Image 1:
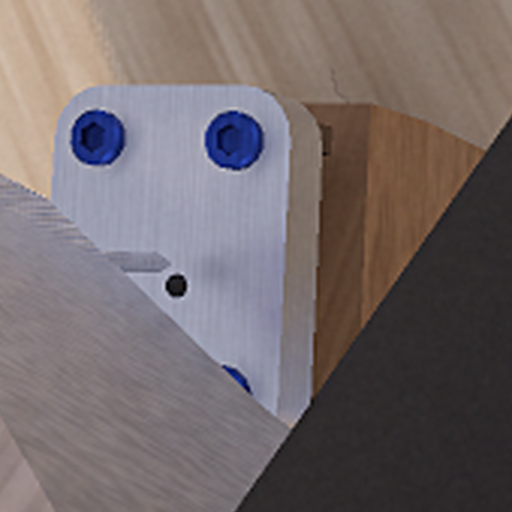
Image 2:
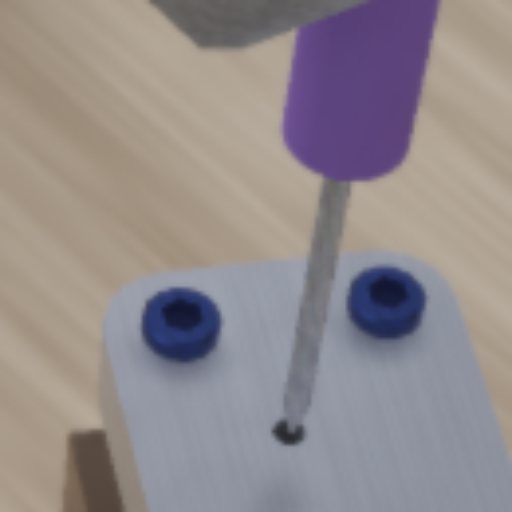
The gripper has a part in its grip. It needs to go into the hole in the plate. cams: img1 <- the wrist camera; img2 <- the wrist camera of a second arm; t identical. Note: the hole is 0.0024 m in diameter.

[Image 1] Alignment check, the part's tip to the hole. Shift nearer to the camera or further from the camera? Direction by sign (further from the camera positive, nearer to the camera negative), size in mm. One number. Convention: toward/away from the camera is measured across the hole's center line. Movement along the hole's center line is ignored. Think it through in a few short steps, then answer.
Image 1: tip at (170, 263), hole at (176, 286)
Image 2: tip at (291, 431), hole at (289, 432)
Let g be the gap along the axis, d the offset away from image 1's camera, and s the offset downward in image 1
s ≈ -2.0 mm
In image 1 it looks 0.7 mm out along the axis: 0.46 g + 0.89 d + 0.01 s = 0.7
In image 2 it looks 0.1 mm across the axis (right is positive): 0.94 d - 0.34 s = 0.1
Solving: g = 2.8 mm, d = -0.6 mm
Answer: 0.6

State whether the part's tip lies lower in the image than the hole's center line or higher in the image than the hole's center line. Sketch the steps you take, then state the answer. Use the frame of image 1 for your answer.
Tip at (170, 263), hole at (176, 286)
Gap along the axis ≈ 2.7 mm
Pushed straight in, it lands at (183, 265)
Its miss has a component of 21.2 px toward the top of the picture
Scale that way ≈ 10.39 px/mm
Offset = 21.2 / 10.39 = 2.0 mm
Answer: Higher

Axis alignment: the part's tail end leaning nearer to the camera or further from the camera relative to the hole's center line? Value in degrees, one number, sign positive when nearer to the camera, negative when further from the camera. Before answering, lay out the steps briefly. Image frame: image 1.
If it were straight, the part would be seen about 28° from end-on
It's seen about 29° from end-on
Its tail end leans 29 - 28 = 1° further from the camera, so its tip points nearer to the camera
Answer: -1
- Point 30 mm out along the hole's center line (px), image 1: (8, 271)
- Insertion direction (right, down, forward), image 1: [0.54, 0.17, 0.82]
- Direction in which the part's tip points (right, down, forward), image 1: [0.55, 0.14, 0.82]
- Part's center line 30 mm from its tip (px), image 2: (350, 110)
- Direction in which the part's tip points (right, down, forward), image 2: [-0.11, 0.54, 0.84]
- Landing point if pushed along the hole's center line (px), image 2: (287, 456)

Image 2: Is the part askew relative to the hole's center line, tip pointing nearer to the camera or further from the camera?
Nearer

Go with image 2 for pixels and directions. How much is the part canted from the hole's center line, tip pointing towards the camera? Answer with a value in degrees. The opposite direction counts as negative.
2
